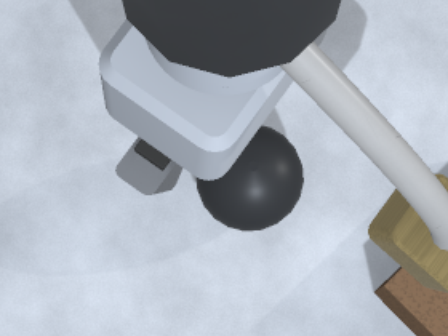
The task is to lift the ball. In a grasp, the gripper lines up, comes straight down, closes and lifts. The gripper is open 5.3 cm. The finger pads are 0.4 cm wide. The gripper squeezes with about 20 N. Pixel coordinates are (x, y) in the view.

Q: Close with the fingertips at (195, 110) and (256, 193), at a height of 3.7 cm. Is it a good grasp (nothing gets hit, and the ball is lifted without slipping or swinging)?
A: No
